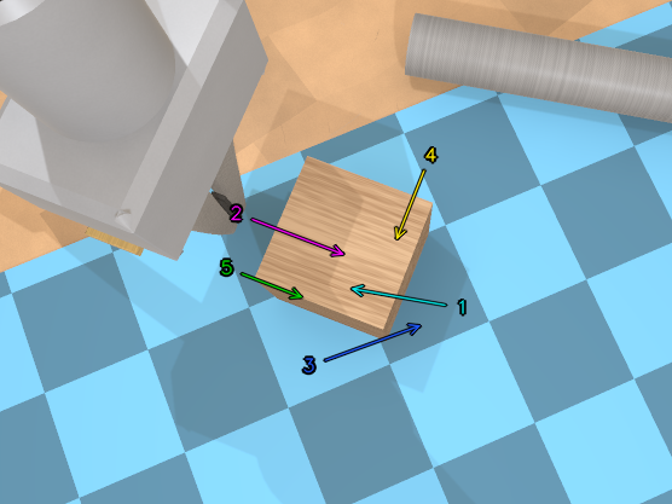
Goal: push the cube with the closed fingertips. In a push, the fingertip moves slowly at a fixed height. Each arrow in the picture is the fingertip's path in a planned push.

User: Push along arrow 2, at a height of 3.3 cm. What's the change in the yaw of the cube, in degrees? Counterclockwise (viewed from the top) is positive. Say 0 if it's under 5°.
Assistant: 0
